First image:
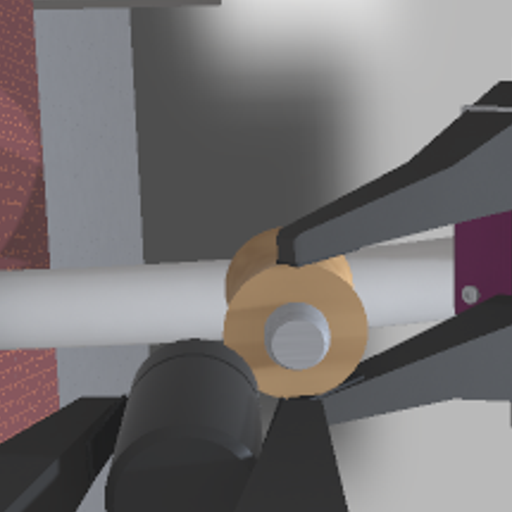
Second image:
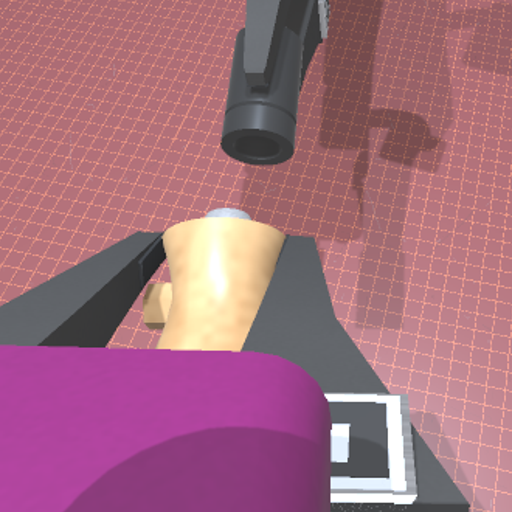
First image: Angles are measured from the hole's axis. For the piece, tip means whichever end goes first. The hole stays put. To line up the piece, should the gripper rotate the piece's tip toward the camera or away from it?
Rotate the tip 3° toward the camera.
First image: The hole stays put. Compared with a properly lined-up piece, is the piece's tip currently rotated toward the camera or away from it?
The tip is rotated 3° away from the camera.
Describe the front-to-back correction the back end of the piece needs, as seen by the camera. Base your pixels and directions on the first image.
Leaning away from the camera
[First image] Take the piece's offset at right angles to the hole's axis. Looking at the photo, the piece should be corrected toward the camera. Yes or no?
Yes
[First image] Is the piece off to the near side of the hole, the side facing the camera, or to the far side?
far
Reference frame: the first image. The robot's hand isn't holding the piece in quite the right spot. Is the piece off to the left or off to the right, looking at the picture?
It's off to the right.
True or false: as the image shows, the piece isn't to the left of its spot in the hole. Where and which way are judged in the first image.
True
